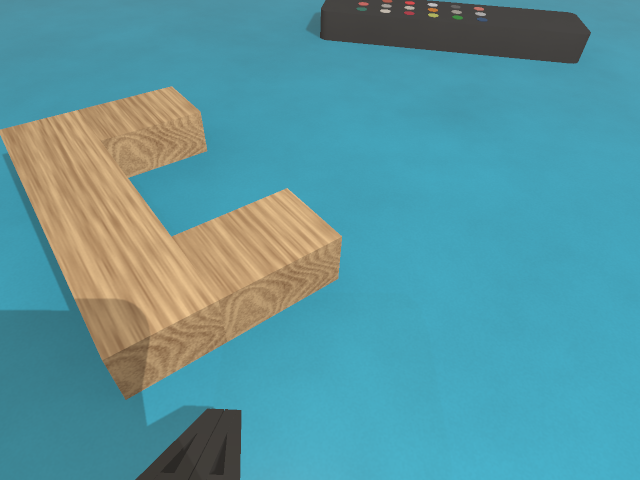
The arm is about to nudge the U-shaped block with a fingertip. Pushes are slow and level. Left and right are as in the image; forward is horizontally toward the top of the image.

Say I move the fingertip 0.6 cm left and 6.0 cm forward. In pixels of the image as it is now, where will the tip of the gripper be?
(236, 243)

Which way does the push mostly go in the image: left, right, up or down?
up

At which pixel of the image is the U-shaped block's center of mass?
(137, 205)

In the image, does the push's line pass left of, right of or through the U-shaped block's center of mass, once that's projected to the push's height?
Right of it

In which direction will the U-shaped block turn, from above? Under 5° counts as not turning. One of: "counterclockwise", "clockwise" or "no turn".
counterclockwise
